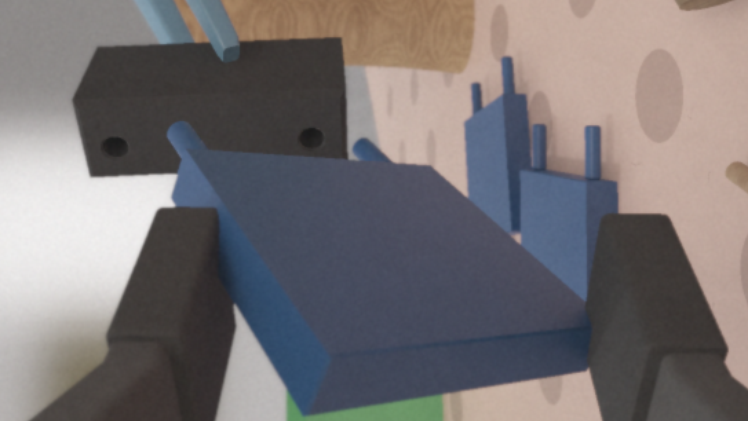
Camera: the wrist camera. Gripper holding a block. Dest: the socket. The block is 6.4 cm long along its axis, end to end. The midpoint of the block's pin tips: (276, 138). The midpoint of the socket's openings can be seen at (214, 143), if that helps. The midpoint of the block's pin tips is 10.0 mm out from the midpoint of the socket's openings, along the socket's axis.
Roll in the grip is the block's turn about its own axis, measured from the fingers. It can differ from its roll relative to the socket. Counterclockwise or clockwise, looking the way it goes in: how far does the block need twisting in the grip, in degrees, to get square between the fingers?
counterclockwise, 24 degrees

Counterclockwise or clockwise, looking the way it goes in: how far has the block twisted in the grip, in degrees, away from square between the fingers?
clockwise, 24 degrees

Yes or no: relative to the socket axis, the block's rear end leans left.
No

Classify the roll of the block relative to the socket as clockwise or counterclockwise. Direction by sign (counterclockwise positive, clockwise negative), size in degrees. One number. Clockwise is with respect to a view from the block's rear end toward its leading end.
-24

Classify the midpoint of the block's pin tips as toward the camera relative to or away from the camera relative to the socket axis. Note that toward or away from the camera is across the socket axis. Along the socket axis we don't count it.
Toward

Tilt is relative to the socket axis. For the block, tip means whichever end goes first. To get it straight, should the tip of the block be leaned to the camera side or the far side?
Lean it 6° to the camera side.

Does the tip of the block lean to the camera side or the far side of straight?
It leans to the far side, by 6°.

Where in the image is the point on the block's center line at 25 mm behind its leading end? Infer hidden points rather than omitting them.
(337, 207)

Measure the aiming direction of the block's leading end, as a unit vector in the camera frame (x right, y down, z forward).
[-0.50, -0.42, 0.76]

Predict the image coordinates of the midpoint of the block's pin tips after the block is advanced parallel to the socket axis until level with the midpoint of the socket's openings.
(277, 111)
